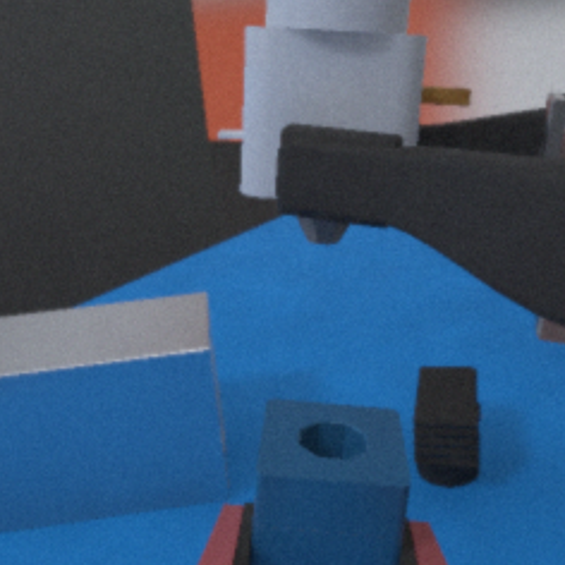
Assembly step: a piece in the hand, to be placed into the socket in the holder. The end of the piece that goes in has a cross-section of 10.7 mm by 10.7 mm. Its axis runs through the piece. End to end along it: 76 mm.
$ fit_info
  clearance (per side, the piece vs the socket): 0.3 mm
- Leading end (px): (322, 240)
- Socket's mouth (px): (333, 438)
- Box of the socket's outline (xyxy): [299, 421, 366, 458]
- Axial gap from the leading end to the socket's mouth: 30.1 mm
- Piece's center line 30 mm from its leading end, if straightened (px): (337, 69)
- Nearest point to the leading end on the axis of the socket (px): (349, 274)
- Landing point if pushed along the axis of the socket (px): (310, 389)
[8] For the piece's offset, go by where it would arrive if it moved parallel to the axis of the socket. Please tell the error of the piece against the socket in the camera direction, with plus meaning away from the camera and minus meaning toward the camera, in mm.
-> +17.2 mm
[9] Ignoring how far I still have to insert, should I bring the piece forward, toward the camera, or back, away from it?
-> I should bring it forward.
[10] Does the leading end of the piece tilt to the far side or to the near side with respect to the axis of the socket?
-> Near side
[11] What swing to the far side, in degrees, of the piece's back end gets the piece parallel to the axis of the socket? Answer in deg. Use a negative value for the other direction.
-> -3
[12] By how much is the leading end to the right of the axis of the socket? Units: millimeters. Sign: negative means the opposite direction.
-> -5.0
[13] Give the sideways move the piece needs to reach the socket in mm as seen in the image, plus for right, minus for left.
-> +5.0 mm
